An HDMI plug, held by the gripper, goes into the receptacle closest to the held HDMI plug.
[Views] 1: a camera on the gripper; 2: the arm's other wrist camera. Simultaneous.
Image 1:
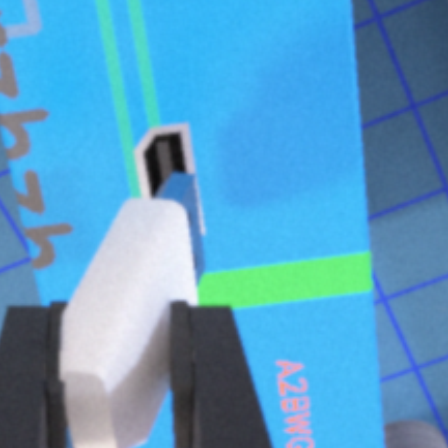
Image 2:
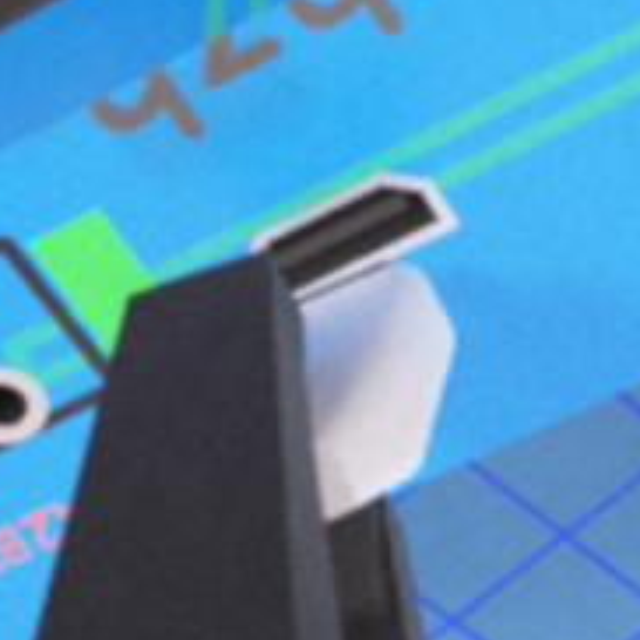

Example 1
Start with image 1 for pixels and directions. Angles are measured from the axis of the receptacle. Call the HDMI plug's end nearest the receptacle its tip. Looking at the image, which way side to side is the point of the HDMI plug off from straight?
Right
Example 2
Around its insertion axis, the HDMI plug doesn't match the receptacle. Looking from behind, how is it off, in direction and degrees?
Clockwise by 1.8°
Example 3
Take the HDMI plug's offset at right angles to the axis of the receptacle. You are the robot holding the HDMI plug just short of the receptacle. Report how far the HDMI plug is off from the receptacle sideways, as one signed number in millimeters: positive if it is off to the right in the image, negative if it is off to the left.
+1.5 mm
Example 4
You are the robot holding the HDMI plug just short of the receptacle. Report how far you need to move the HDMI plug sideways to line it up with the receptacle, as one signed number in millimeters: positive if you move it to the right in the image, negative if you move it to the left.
-1.5 mm
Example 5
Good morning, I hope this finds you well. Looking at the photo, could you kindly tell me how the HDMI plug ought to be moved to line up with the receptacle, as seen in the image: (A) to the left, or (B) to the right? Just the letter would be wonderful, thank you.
A
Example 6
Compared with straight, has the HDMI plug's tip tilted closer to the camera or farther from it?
Closer to the camera.
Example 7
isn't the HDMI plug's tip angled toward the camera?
yes
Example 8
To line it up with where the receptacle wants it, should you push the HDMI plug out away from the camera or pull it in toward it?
Pull in
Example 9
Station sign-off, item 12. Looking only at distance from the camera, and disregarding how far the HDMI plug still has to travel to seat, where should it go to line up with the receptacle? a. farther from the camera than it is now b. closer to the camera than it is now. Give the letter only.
b
